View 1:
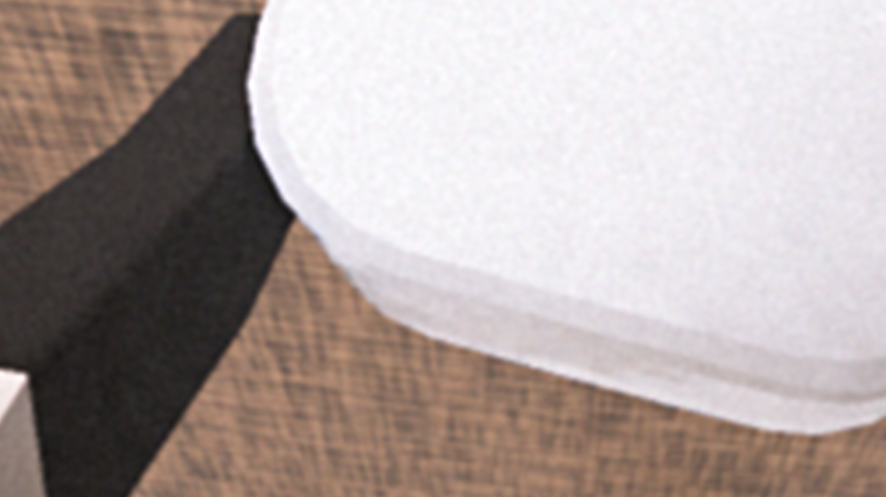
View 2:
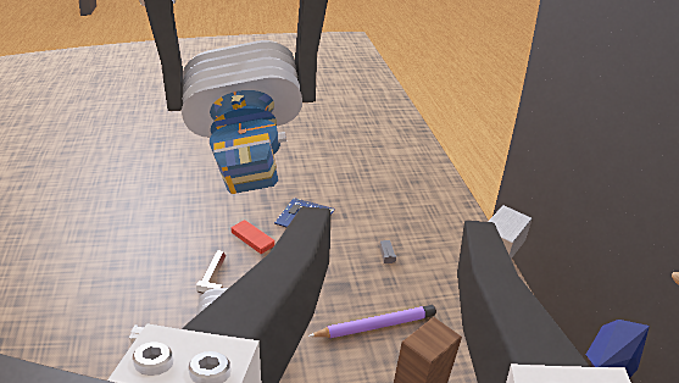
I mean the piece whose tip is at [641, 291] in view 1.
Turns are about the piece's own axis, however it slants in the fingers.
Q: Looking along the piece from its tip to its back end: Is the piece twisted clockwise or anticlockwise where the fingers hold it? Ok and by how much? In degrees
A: Anticlockwise, 10°
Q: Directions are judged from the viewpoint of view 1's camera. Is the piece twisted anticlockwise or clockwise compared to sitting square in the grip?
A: Clockwise
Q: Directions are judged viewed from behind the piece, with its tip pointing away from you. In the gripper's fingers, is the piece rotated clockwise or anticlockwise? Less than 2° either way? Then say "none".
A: Clockwise
